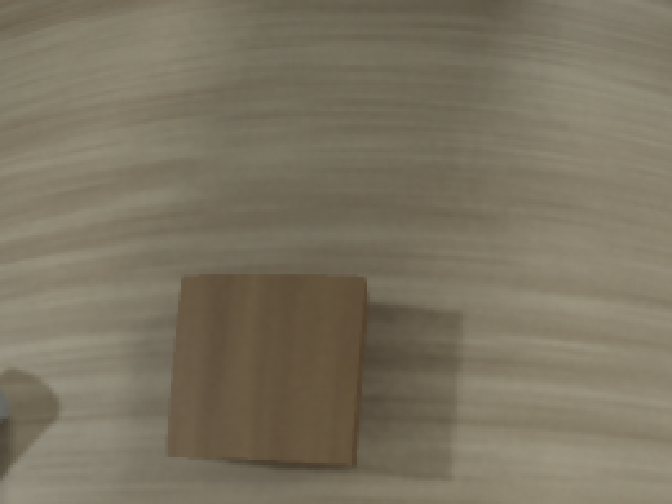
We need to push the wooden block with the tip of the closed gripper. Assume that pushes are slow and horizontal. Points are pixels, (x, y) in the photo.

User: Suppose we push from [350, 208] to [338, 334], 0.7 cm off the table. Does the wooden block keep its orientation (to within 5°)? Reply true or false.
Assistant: false
